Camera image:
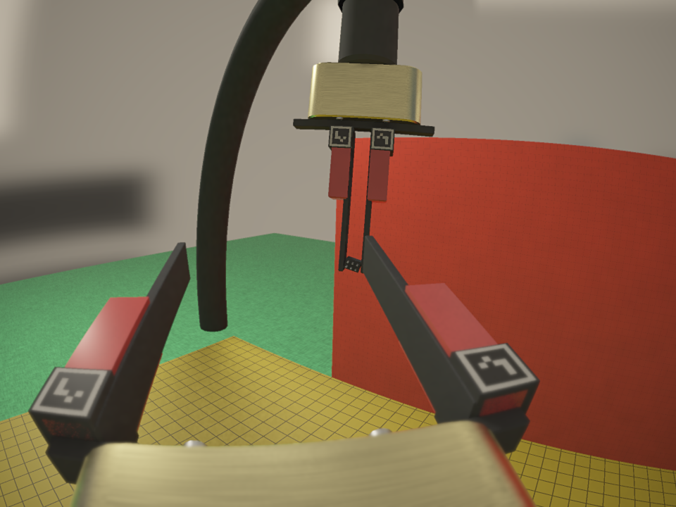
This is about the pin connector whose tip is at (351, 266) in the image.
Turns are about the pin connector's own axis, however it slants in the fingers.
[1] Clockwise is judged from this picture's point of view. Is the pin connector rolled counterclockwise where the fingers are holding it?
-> No
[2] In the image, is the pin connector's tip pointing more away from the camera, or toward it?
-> Toward
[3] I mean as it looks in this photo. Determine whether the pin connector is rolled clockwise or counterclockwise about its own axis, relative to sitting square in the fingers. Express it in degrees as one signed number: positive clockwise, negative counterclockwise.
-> 14.7
